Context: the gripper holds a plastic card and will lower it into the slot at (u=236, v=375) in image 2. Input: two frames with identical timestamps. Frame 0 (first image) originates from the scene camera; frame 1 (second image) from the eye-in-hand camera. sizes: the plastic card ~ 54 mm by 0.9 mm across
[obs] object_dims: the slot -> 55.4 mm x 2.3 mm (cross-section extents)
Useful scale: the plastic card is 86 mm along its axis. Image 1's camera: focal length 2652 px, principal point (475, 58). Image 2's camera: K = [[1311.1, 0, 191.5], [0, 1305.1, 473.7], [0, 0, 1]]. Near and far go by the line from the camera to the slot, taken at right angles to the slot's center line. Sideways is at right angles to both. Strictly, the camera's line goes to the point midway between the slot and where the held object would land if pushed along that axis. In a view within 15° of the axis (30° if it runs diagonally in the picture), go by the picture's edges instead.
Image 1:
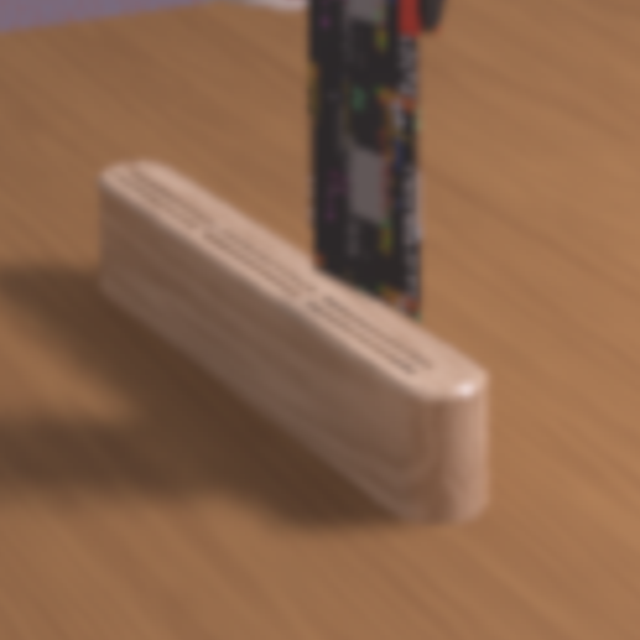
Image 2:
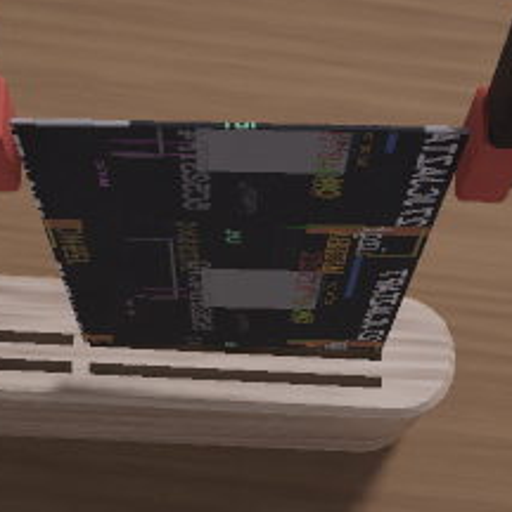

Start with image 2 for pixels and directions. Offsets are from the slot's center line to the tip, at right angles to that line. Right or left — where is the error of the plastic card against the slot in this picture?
Left
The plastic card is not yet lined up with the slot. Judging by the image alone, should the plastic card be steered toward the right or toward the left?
Toward the right
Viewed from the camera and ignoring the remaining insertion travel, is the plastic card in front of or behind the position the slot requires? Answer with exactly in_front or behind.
behind
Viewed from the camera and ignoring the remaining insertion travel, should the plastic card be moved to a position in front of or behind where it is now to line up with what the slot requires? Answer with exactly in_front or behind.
in_front
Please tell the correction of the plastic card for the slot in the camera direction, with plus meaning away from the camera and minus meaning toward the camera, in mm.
-2.6 mm
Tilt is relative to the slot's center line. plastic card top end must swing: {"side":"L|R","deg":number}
{"side":"R","deg":6}
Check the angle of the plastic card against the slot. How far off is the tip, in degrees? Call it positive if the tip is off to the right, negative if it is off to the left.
+6°
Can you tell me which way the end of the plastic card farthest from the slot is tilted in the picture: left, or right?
Left
